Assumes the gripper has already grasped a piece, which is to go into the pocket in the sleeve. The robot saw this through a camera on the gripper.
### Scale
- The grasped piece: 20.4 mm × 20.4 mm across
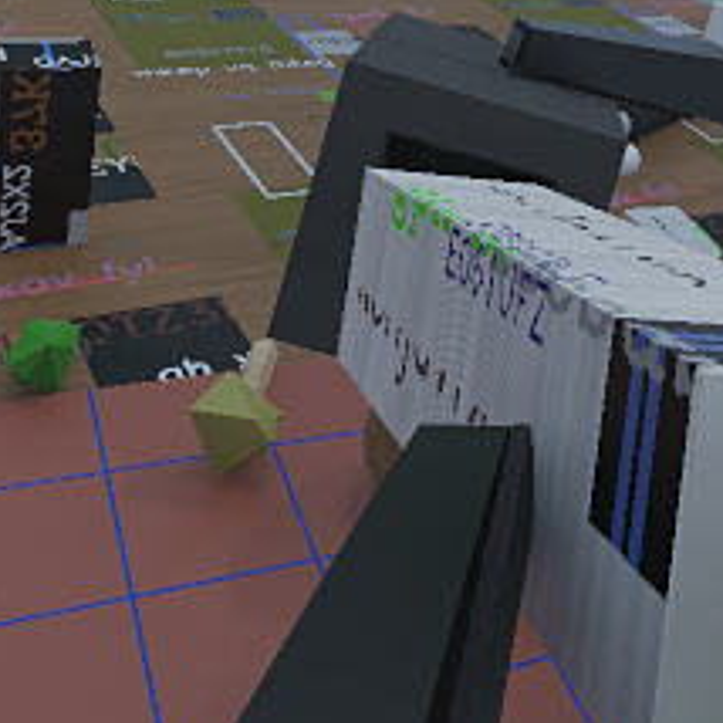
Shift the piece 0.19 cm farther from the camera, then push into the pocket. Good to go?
Not yet. Swing the piece's back end 18.3° left and 10.8° farther from the camera, pivoting on its tip. Twist it 7.0° clockwise, as seen from its back end. Then make that move, and push it straight in.
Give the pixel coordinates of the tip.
[440, 267]
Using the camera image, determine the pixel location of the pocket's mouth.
[446, 239]
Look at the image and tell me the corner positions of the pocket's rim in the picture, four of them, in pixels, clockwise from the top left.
[388, 135], [552, 182], [504, 343], [341, 296]
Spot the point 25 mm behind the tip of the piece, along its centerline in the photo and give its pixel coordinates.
[513, 323]
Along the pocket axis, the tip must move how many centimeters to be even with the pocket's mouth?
1.62 cm
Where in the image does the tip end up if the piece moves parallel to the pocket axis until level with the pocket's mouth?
[450, 225]
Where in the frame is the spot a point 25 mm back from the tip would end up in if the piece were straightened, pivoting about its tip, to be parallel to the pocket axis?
[419, 357]
